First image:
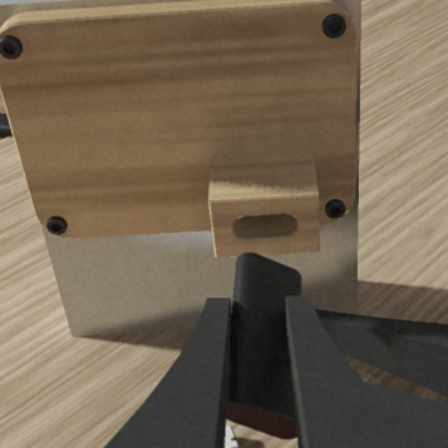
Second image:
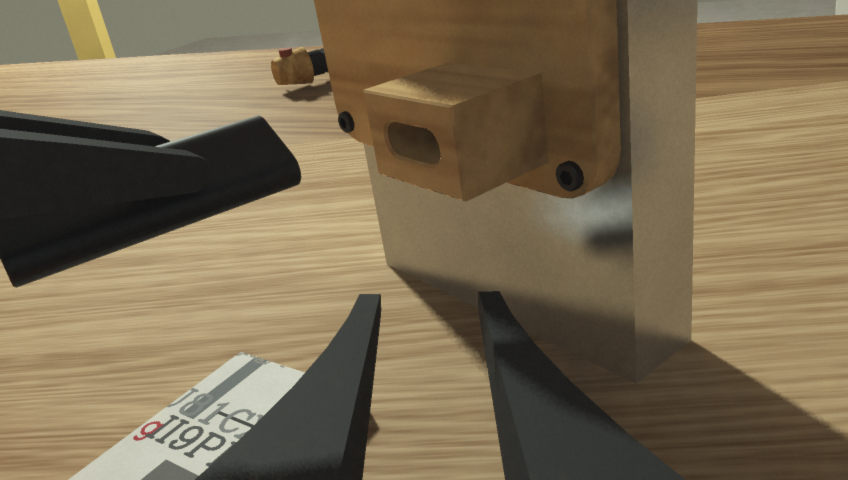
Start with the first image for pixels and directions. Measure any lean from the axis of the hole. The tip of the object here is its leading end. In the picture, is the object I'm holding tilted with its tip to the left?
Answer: No

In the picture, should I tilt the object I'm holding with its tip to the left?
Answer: Yes

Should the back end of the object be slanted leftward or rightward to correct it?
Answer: It should be slanted rightward.

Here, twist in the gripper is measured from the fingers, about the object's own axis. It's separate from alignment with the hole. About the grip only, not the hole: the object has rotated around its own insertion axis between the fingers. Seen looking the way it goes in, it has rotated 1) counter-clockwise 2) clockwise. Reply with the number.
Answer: 2

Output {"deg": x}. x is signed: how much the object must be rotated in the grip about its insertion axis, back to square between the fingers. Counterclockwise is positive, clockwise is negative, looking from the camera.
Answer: {"deg": 26.7}

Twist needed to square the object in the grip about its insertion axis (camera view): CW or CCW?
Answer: CCW

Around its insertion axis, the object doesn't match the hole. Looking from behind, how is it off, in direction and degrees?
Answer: Clockwise by 29.3°

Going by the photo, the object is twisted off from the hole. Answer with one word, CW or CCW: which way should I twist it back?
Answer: CCW

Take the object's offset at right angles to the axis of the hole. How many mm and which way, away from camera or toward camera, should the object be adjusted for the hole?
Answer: 7.3 mm away from the camera.

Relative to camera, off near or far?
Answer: Near
